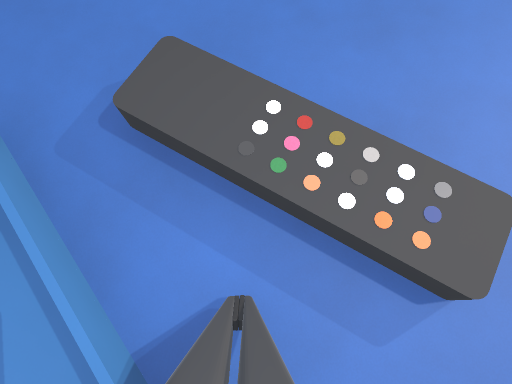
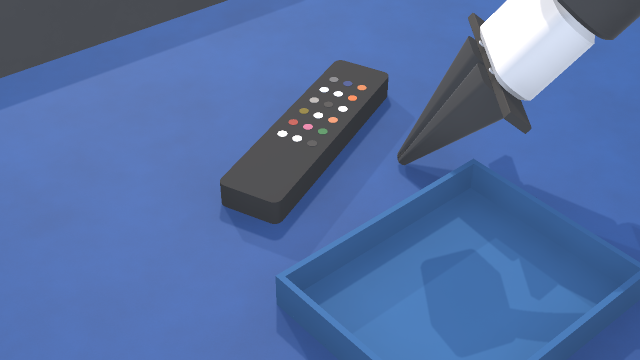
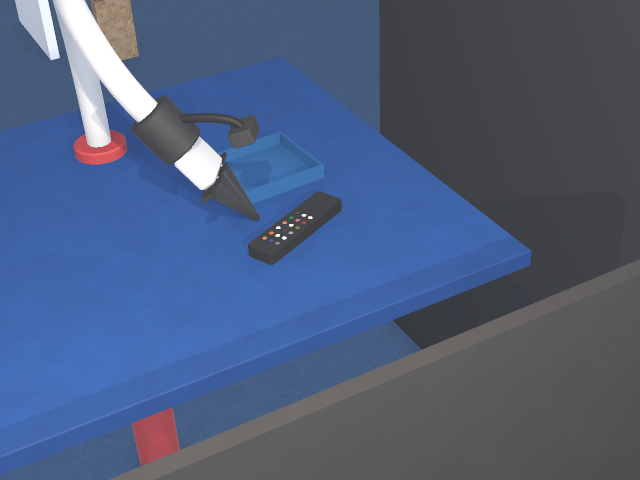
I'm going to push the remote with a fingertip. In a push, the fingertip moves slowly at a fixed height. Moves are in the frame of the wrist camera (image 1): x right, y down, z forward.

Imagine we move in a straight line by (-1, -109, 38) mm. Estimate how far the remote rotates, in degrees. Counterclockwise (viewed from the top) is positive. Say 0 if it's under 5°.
-31

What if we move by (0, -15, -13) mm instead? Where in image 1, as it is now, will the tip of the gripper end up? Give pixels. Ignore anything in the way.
(238, 271)

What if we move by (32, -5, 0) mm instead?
(315, 288)
